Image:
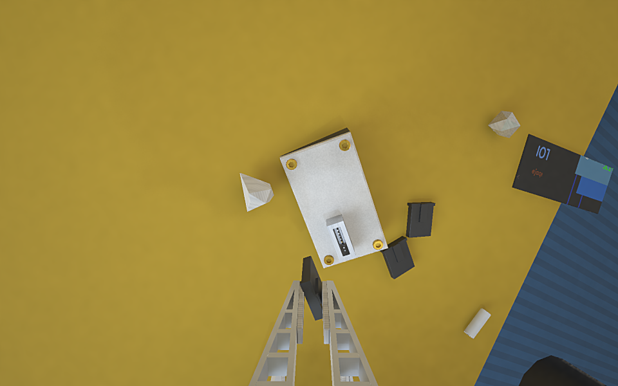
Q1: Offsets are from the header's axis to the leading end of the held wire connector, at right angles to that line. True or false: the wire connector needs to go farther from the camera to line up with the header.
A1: False
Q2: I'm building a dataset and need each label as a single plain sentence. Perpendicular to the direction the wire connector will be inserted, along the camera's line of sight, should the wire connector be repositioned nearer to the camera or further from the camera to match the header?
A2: It should be repositioned nearer to the camera.
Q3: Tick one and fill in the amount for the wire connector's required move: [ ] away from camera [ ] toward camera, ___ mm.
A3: Toward camera, 3 mm
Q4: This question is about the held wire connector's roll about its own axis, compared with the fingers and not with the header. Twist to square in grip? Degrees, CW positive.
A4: +20°
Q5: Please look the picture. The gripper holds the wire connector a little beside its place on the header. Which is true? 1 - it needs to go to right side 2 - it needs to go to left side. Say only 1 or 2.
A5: 1
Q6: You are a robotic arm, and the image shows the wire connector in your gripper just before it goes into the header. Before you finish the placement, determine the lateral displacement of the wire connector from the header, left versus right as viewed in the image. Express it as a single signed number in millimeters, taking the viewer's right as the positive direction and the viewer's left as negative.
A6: -17 mm
